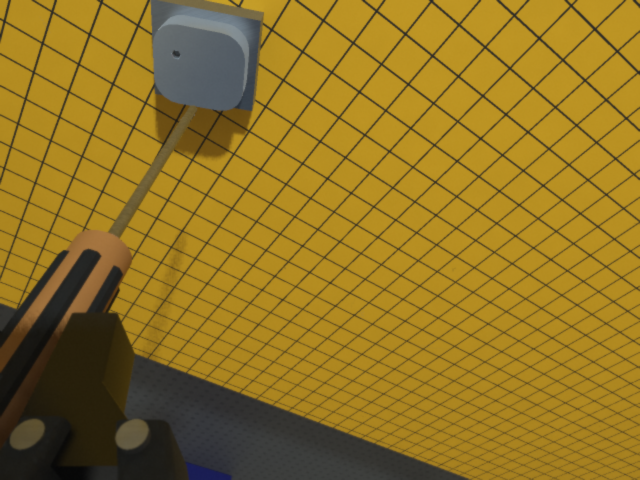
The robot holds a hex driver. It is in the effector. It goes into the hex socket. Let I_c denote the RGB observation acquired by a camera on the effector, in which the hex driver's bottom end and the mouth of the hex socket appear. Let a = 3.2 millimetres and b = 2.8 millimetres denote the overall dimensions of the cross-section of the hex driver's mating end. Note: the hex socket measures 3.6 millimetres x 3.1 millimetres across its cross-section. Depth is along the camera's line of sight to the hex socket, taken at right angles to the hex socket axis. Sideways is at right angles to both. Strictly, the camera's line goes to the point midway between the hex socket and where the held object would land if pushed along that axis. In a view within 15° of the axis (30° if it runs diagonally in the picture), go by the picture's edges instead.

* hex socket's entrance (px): (176, 54)
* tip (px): (193, 108)
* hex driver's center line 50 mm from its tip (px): (145, 184)
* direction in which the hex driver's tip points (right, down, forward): [0.07, -0.64, 0.76]
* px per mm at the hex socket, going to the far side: 2.1
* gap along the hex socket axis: 0.0502 m
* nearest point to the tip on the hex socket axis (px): (141, 104)
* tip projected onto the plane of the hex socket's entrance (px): (218, 58)

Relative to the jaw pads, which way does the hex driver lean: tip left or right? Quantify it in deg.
right, 4°

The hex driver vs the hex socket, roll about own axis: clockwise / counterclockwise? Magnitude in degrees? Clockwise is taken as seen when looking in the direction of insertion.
Hard to tell from this view: probably between 15° clockwise and 21° counterclockwise. A closer look or another angle would help.

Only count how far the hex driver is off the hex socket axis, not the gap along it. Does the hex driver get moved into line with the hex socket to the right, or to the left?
left

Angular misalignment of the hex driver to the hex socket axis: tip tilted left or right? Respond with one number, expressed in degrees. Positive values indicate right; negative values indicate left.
3

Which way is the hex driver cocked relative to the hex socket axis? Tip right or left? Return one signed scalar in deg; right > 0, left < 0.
3
